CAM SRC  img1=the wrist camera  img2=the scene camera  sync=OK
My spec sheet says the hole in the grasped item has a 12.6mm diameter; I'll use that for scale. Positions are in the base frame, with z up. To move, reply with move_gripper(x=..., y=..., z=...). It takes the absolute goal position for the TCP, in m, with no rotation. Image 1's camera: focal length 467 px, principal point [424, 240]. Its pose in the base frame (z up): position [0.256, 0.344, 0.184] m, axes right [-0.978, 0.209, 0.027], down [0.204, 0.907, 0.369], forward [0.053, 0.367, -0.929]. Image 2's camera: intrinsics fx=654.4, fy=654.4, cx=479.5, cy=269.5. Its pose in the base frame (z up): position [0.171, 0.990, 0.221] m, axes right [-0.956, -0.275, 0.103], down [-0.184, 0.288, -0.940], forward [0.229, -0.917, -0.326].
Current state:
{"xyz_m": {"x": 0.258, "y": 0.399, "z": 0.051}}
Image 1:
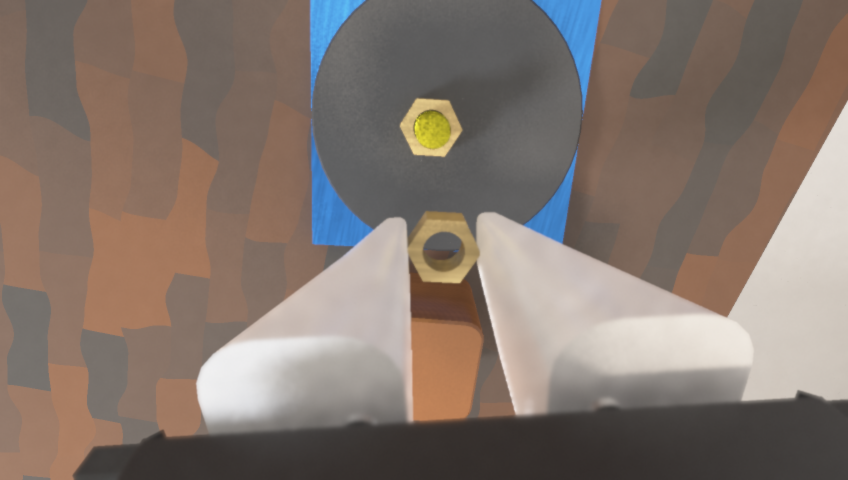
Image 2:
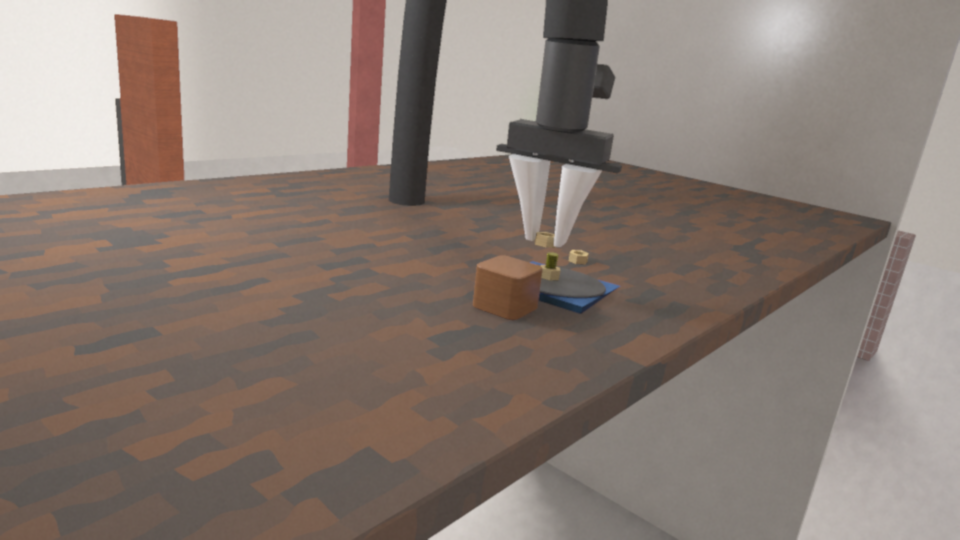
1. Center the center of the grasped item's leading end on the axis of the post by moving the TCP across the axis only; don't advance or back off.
move_gripper(x=0.253, y=0.367, z=0.049)
